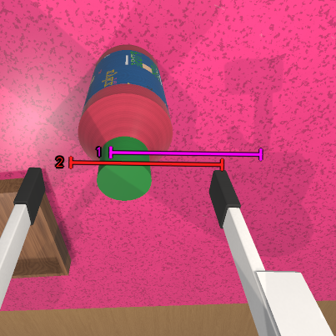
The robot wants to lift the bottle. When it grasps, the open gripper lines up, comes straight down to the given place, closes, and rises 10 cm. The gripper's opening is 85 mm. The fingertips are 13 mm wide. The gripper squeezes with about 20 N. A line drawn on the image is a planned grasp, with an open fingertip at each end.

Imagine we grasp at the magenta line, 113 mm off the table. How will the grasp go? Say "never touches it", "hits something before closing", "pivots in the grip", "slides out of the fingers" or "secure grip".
hits something before closing
